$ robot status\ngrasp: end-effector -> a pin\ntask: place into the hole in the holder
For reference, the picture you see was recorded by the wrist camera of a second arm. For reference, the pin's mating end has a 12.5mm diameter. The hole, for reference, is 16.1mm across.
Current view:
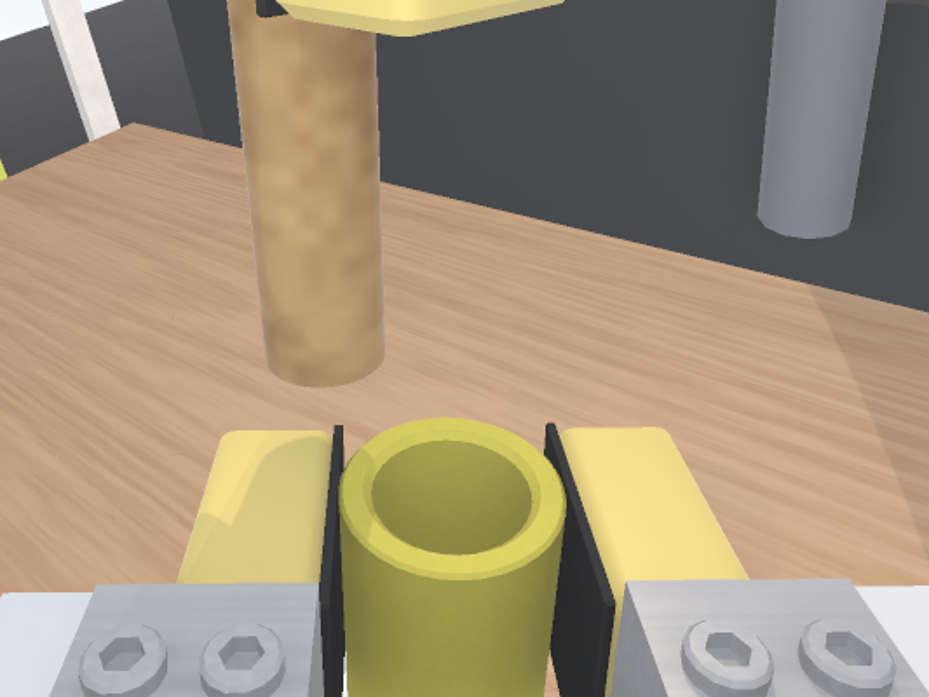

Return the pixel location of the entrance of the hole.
(451, 486)

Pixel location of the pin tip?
(325, 352)

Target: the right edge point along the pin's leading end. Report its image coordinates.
(385, 351)

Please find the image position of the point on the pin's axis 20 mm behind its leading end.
(313, 171)

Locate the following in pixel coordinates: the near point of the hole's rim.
(457, 548)

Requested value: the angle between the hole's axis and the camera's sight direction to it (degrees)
47

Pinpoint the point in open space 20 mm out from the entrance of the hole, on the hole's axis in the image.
(457, 314)

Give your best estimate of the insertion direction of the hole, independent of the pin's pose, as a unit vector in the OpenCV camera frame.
[0.01, 0.89, 0.45]

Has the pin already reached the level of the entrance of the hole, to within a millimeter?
no

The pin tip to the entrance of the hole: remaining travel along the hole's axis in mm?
10 mm

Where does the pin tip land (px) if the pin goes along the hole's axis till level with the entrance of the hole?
(329, 431)

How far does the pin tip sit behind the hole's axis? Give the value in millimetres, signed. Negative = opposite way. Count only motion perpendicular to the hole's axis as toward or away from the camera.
9

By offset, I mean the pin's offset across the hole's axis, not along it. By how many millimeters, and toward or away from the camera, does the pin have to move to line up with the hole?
9 mm toward the camera.

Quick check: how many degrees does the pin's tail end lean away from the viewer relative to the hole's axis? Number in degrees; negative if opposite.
1

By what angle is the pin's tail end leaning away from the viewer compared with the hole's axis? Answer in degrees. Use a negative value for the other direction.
1

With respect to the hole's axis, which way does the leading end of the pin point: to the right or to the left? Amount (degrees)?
1° right
